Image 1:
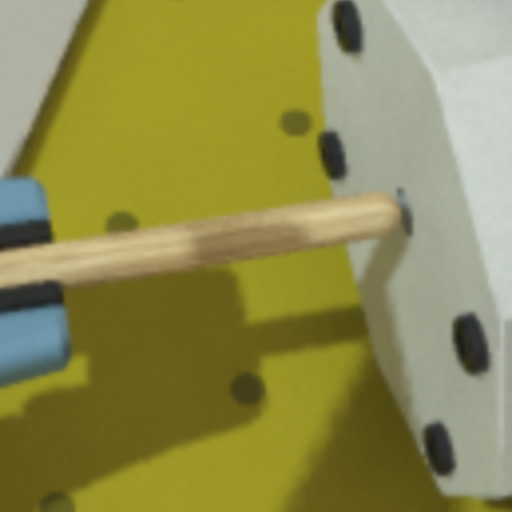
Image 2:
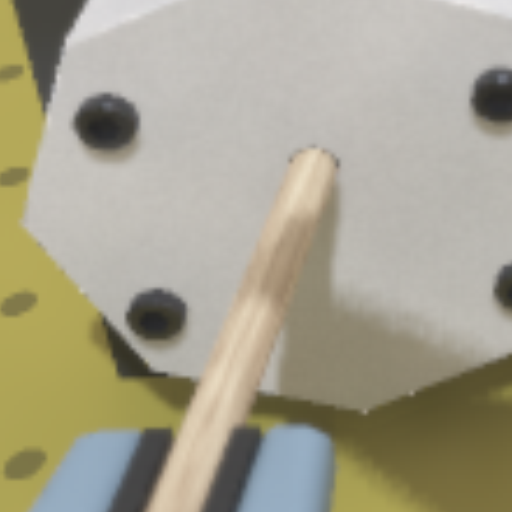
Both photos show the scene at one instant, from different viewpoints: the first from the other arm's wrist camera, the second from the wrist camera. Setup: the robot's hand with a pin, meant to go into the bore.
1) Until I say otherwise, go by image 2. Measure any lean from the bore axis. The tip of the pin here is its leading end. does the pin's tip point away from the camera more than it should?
no

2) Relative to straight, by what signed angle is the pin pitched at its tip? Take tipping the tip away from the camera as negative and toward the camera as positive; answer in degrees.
+1.7°

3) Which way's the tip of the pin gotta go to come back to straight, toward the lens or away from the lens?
Away

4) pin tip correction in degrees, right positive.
-4.5

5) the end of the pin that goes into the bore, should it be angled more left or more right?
left

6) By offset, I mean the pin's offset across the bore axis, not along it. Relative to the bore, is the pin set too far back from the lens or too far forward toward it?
Too far forward toward the lens, 2.3 mm.

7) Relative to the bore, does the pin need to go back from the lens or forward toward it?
Back from the lens, 2.3 mm.

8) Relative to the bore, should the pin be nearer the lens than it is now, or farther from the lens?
Farther
